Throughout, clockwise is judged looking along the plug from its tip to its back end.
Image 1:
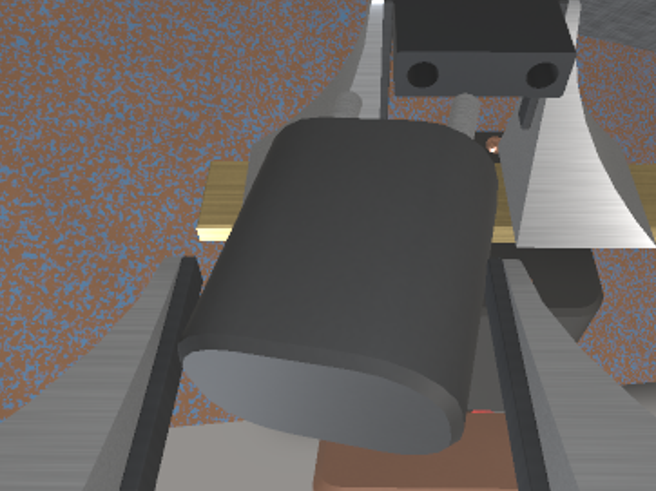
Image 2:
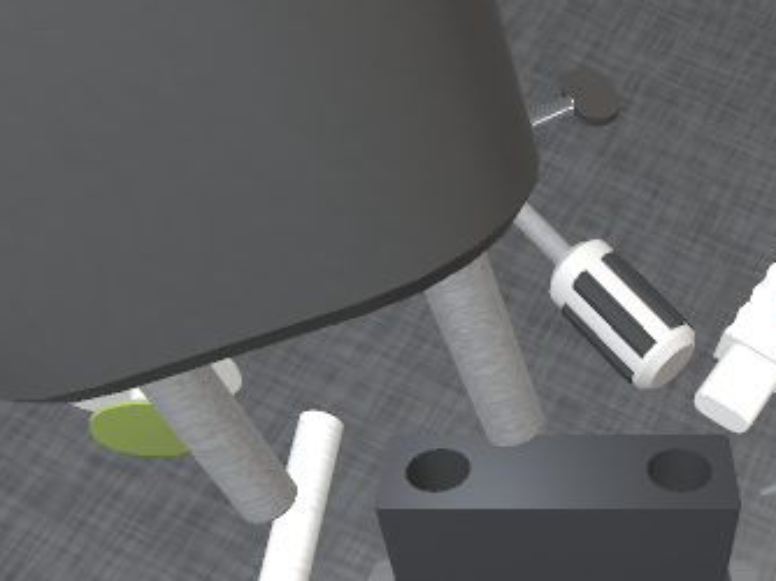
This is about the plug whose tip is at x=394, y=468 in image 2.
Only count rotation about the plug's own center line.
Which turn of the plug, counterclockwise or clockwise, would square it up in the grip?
counterclockwise
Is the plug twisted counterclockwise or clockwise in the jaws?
clockwise
